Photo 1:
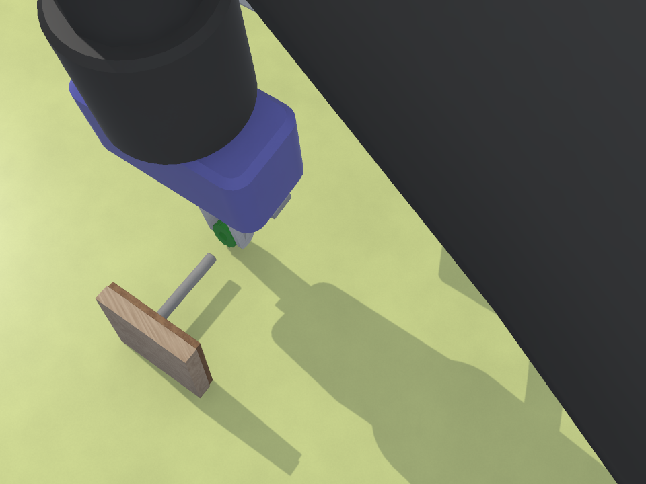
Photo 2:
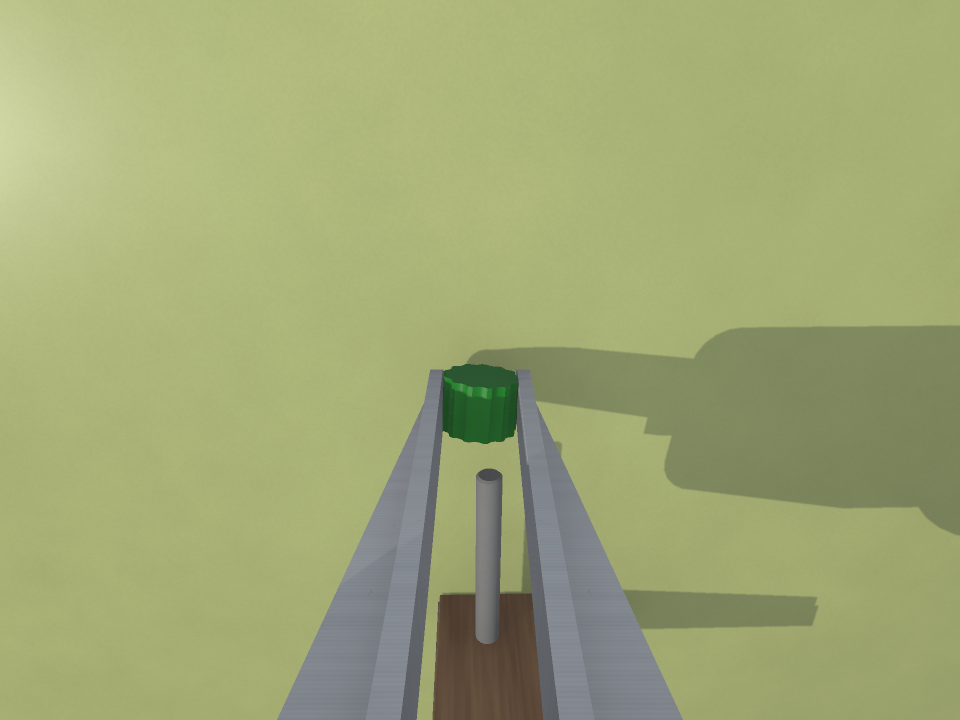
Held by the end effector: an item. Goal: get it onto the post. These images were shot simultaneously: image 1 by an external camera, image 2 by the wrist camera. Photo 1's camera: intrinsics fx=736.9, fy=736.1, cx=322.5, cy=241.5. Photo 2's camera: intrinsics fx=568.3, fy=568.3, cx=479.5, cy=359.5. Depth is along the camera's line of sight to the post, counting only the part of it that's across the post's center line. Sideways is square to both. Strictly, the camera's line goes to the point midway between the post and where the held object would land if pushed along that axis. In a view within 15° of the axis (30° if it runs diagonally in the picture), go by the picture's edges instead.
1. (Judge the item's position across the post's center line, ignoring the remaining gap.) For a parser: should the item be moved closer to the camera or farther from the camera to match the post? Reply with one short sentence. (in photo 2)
It should be moved farther from the camera.
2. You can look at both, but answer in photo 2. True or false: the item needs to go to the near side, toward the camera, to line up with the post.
False
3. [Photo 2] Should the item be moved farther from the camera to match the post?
Yes
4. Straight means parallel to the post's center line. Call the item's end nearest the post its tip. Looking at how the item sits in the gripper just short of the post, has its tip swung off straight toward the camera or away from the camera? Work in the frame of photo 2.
Its tip has swung 6.7° toward the camera.
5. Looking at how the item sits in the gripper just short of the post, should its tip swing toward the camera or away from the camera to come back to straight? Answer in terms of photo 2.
Its tip should swing 6.7° away from the camera.
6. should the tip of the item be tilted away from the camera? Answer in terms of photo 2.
yes
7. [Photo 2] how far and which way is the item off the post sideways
3.0 mm left
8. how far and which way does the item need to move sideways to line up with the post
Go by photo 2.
3.0 mm right
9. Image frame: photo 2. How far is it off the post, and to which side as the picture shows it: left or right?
3.0 mm to the left
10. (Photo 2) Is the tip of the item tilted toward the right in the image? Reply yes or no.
no
